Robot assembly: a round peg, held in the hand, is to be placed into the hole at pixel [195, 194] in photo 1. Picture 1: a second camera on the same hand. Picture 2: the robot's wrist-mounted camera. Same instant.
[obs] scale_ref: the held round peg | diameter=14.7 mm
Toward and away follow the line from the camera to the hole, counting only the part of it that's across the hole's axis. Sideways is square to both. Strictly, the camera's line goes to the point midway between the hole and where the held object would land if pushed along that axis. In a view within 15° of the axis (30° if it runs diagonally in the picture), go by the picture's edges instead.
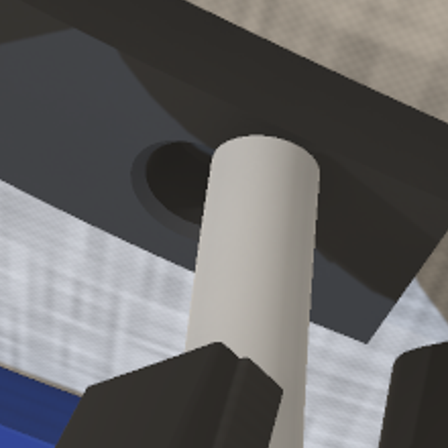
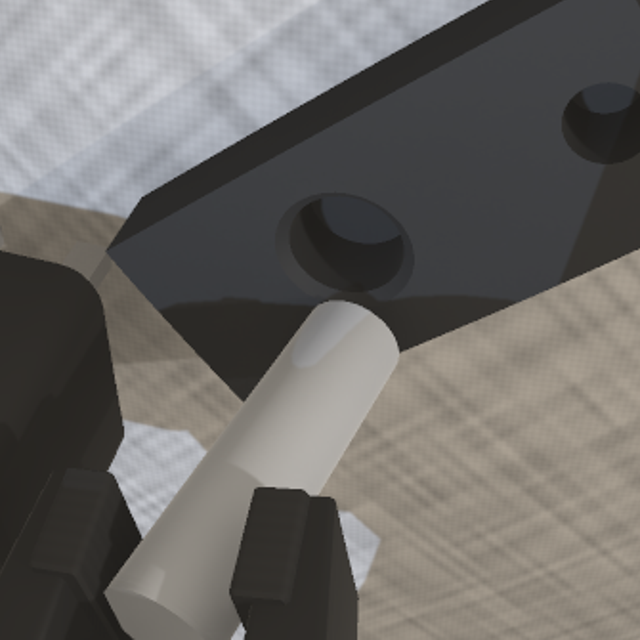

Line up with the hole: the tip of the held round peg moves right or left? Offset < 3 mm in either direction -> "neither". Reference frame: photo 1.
Left
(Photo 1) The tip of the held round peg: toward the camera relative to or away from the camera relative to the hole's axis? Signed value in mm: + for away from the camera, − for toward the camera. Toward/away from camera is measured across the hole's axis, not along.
-12.5
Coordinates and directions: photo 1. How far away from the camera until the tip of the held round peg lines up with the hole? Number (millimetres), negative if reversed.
12.5
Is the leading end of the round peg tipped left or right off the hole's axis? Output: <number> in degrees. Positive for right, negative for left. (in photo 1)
-11
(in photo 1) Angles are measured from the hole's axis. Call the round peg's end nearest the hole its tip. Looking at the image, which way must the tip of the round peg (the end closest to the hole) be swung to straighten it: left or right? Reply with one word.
right
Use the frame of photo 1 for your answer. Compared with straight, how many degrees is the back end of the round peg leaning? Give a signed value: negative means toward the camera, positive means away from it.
+8°
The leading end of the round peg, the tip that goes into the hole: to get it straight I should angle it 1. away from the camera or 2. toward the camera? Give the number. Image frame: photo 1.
1
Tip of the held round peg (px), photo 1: (265, 169)
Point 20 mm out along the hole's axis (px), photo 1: (152, 298)
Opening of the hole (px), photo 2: (343, 252)
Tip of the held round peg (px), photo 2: (352, 340)
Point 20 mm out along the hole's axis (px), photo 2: (312, 346)
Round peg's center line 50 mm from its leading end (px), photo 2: (178, 600)
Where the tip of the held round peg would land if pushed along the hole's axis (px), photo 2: (355, 332)
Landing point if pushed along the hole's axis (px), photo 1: (269, 159)
